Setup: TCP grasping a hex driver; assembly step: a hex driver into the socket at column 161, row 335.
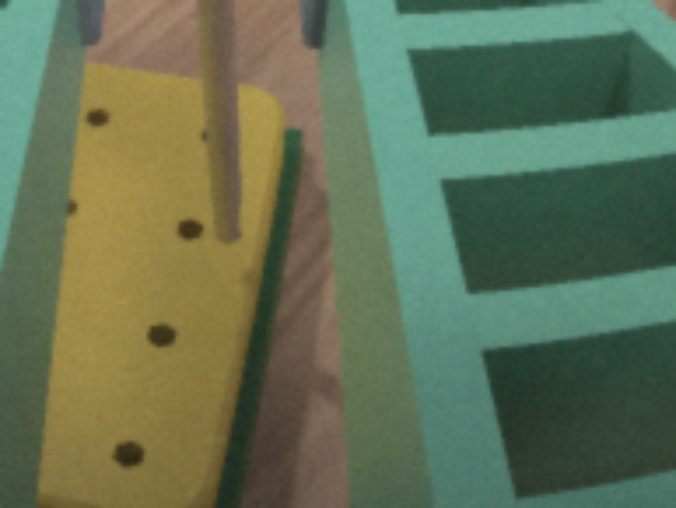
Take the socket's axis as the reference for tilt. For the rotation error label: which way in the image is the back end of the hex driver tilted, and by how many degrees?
Left, 3°

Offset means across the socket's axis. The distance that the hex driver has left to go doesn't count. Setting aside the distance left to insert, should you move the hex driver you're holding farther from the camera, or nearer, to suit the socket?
Nearer

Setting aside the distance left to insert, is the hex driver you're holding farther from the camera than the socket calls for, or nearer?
Farther

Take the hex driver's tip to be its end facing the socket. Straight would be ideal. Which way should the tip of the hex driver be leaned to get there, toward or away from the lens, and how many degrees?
Toward the lens, 8°

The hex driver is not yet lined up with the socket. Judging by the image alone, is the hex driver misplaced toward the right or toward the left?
Toward the right
